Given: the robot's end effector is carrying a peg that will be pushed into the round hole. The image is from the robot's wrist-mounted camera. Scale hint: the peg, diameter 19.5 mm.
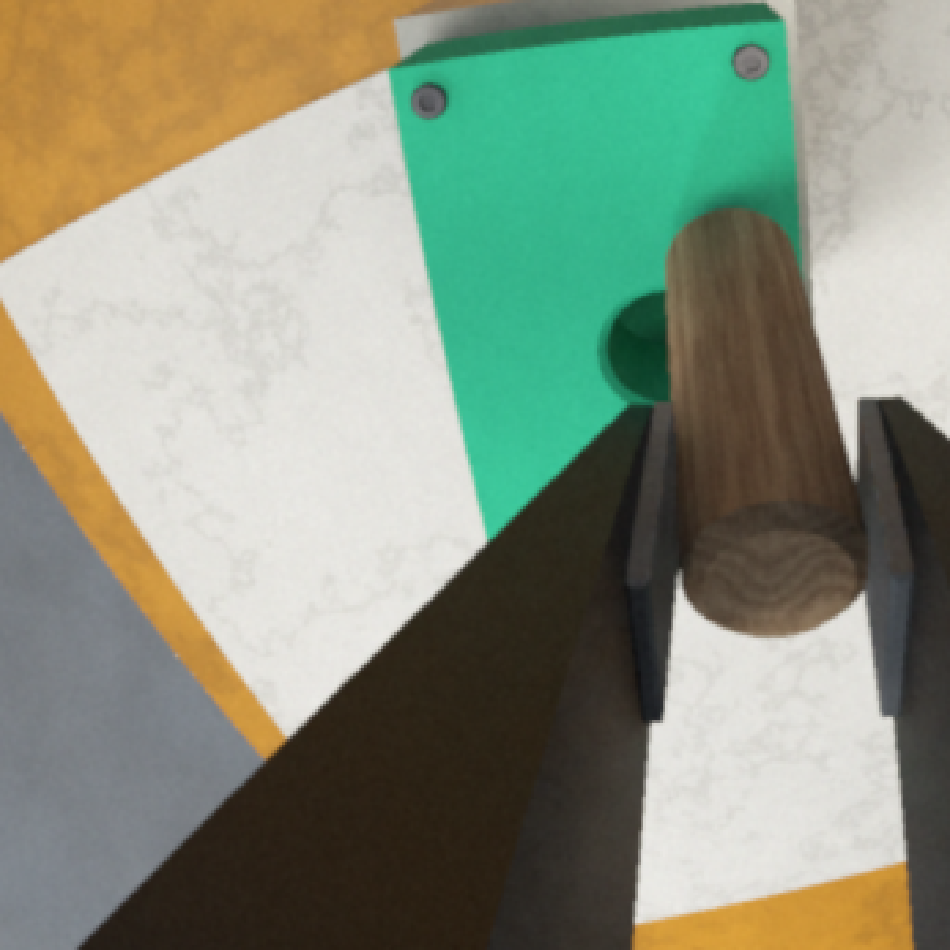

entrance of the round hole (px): (669, 351)
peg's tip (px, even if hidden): (729, 260)
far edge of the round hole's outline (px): (676, 406)
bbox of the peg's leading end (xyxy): [678, 214, 780, 304]
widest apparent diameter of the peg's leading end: 103 px
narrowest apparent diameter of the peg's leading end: 89 px
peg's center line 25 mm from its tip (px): (744, 352)
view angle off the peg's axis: 29 deg
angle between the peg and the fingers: 10 deg
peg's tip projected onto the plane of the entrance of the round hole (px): (729, 257)
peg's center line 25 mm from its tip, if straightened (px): (743, 326)
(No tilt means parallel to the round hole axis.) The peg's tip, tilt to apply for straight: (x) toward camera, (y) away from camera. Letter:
y
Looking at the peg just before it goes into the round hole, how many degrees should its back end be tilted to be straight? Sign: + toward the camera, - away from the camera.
+9°
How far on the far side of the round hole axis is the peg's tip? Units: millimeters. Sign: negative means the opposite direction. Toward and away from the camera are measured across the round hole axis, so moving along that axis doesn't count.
-14
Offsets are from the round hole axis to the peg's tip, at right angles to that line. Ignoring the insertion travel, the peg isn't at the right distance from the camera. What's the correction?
Move it farther from the camera.
